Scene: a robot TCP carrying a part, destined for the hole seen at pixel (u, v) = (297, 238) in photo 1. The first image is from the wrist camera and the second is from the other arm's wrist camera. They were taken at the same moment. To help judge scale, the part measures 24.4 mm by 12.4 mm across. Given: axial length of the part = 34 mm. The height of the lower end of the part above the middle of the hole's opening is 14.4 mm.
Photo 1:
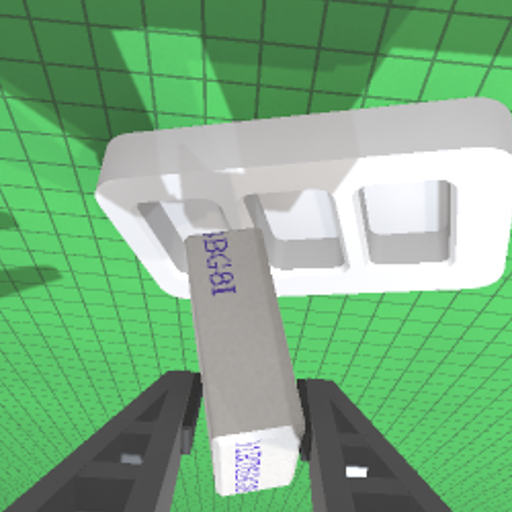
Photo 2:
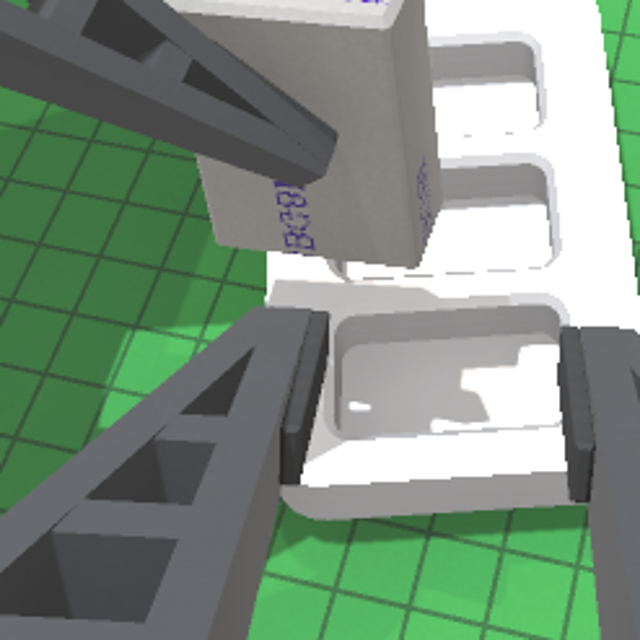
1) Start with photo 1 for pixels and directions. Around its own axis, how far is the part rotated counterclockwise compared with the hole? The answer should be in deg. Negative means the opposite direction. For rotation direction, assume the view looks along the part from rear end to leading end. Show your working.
Across its leading end, its midline runs from [193, 275] to [254, 267]
Matched to the hole, that would run from [194, 279] to [253, 263]
So it's rolled about 15° clockwise
Answer: -15

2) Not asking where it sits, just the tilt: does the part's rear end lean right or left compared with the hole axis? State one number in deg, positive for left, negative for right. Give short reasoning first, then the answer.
Leading end at [223, 271]
30 mm back along its center line: [252, 437]
If it were straight, that would be at [202, 444]
The difference has a component of 50.0 px right
At about 6.74 px/mm, that's 50.0 / 6.74 = 7.4 mm
Its rear end leans asin(7.4 / 30) = 14° that way, so its leading end points left
Answer: -14

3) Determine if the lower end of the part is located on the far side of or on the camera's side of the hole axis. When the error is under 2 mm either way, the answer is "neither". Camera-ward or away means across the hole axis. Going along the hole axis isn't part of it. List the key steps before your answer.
Photo 1: leading end at [223, 271], hole at [297, 238]
Photo 2: leading end at [332, 226], hole at [442, 214]
Let g be the gap along the axis, d the offset away from photo 1's camera, and s the offset to the right in photo 1
s ≈ -12.8 mm
In photo 1 it looks 6.6 mm out along the axis: 0.84 g + 0.54 d + 0.03 s = 6.6
In photo 2 it looks -13.0 mm across the axis (right is positive): 0.95 d + 0.32 s = -13.0
Solving: g = 14.3 mm, d = -9.4 mm
Answer: camera's side

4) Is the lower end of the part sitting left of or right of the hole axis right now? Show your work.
Leading end at [223, 271], hole at [297, 238]
Gap along the axis ≈ 14.4 mm
Pushed straight in, it lands at [232, 204]
Its miss has a component of 67.5 px left
Scale that way ≈ 5.26 px/mm
Offset = 67.5 / 5.26 = 12.8 mm
Answer: left

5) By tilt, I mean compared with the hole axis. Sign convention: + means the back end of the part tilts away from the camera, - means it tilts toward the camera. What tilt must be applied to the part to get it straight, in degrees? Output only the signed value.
+5

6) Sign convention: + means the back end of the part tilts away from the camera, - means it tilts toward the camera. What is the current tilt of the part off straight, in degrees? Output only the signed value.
-5
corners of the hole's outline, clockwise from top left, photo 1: [239, 198], [326, 192], [346, 271], [272, 275]
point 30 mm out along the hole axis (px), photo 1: [287, 383]
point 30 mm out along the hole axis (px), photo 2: [428, 71]
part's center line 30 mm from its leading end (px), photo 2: [297, 14]
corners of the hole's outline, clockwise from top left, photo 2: [335, 170], [545, 157], [555, 261], [334, 275]
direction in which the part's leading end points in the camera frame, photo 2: [0.06, 0.79, 0.60]
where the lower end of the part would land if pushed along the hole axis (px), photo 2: [345, 287]
